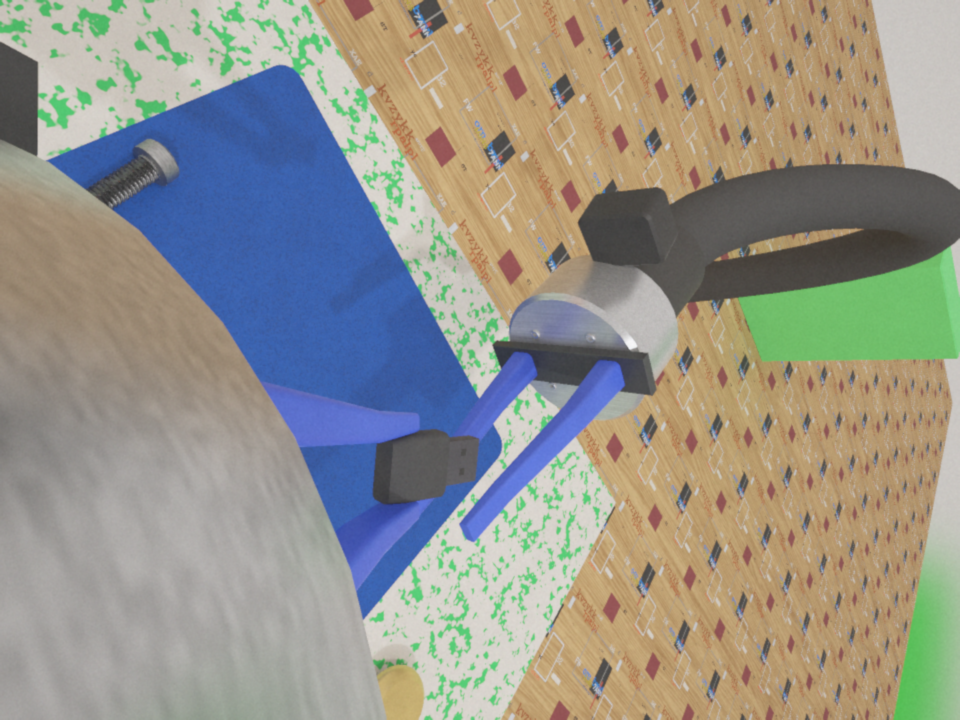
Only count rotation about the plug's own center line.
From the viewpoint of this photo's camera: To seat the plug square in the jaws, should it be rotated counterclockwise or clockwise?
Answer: Counterclockwise
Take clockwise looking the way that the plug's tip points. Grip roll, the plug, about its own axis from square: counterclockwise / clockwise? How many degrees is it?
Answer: Clockwise, 8°
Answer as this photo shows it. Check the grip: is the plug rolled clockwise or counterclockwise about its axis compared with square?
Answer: Clockwise
